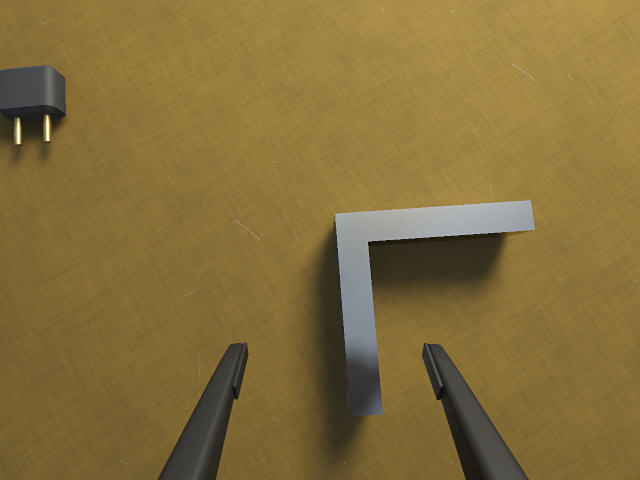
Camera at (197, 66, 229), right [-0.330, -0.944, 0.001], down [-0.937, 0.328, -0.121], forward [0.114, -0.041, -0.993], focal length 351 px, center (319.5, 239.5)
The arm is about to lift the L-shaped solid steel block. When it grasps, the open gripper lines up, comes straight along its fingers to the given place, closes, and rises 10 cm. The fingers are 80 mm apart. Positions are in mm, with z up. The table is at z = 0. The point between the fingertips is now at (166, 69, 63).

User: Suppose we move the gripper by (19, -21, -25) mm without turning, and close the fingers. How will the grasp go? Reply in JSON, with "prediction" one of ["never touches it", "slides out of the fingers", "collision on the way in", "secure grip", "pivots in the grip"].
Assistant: {"prediction": "never touches it"}

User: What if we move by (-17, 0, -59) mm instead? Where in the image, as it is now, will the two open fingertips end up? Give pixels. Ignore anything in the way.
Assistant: (275, 357) and (404, 357)
